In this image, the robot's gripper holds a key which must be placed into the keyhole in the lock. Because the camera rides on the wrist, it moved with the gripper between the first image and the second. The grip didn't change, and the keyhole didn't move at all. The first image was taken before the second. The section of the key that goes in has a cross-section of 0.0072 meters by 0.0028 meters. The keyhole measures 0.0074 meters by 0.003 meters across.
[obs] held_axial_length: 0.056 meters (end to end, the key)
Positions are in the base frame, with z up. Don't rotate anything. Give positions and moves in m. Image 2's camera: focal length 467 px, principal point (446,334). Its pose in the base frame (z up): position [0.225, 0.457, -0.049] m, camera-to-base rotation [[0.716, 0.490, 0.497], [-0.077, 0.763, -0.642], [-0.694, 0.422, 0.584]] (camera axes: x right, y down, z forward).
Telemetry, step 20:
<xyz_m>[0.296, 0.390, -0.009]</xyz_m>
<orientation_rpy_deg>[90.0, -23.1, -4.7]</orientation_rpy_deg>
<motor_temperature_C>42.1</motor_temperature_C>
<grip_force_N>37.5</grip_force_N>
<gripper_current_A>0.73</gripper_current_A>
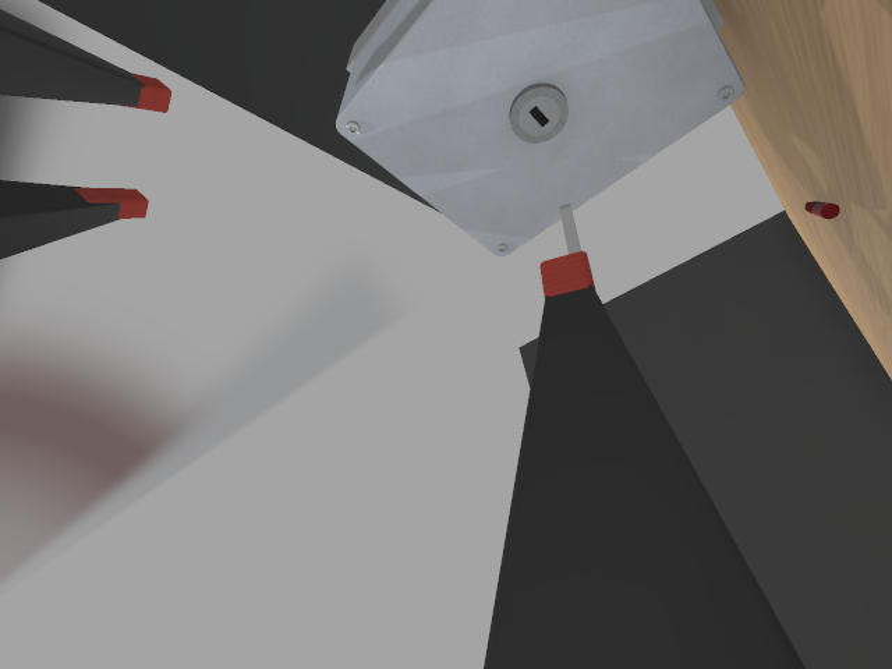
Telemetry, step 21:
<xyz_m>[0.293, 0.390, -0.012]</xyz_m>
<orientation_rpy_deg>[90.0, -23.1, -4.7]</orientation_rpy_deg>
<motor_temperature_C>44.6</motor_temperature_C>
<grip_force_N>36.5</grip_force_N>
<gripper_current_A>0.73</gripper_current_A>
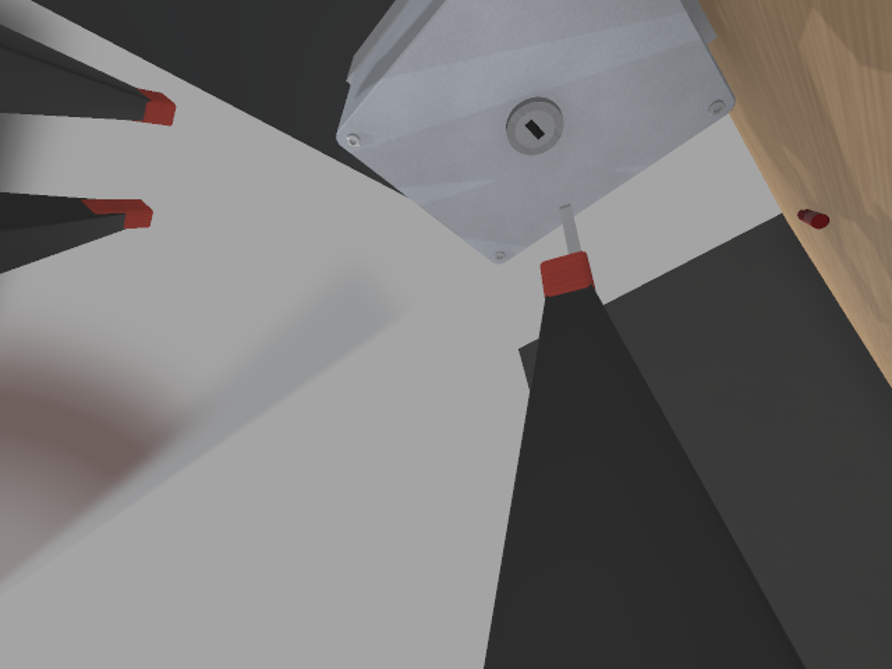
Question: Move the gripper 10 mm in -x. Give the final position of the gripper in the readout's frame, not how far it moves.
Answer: [0.283, 0.390, -0.012]

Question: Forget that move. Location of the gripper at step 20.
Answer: [0.296, 0.390, -0.009]
